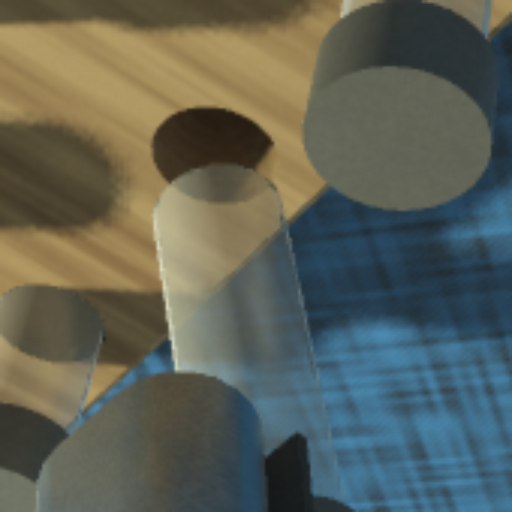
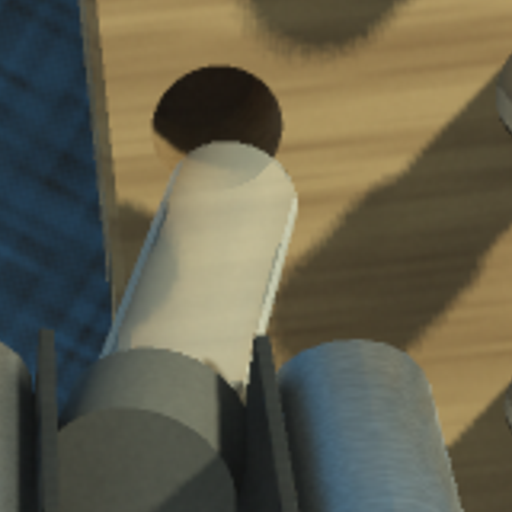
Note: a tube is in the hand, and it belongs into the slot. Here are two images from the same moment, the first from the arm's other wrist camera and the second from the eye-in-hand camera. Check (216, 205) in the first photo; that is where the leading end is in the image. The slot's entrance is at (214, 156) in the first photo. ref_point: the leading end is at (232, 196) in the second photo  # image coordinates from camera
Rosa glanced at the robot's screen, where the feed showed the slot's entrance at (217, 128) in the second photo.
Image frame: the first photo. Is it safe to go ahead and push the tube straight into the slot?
No. Swing the tube's back end 17.3° left, pivoting on its leading end. Move the tube 1 mm left and 3 mm away from the camera. Then push it straight in.
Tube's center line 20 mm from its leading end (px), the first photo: (244, 359)
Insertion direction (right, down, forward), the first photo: [0.18, -0.75, 0.64]
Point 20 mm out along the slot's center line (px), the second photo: (239, 193)
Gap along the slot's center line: 11 mm
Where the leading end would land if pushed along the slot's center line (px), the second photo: (221, 162)
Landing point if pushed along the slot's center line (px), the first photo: (233, 135)
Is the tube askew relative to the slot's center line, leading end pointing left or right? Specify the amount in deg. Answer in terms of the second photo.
Right, 17.0°
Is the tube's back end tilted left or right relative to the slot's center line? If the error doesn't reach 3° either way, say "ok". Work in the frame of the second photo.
Left
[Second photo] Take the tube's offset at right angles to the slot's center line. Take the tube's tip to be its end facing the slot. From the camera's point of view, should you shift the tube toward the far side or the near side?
The near side
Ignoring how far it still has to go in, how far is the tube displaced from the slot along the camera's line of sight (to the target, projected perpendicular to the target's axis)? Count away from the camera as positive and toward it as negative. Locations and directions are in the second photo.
+4 mm
